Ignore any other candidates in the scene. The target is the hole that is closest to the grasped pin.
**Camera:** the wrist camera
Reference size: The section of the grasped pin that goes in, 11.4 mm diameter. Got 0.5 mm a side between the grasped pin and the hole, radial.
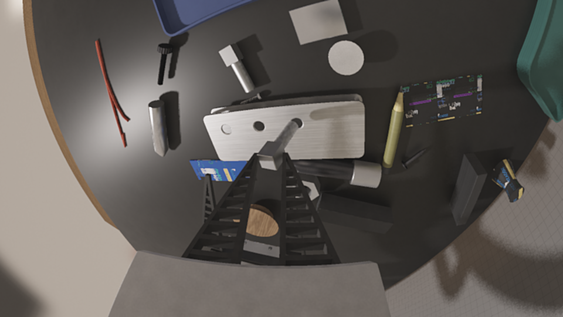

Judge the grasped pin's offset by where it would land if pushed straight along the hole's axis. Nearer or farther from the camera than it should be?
nearer

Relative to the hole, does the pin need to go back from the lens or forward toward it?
Back from the lens, 4 mm.

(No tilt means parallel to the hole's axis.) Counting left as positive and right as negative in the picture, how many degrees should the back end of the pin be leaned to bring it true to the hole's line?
-11°

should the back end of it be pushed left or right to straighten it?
right

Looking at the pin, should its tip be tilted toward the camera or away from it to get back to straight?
away

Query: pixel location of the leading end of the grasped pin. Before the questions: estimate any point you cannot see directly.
(293, 125)

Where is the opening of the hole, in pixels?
(296, 123)

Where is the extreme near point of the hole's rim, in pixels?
(298, 118)

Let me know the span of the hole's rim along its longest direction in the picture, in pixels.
12 px

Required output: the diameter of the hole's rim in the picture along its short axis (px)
10 px

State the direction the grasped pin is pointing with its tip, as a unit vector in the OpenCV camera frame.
[0.44, -0.65, 0.62]

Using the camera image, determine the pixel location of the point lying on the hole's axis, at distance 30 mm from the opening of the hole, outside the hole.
(291, 139)

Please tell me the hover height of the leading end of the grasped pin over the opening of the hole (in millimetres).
13 mm

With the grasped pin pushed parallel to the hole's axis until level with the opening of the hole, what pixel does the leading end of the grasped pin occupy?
(295, 119)
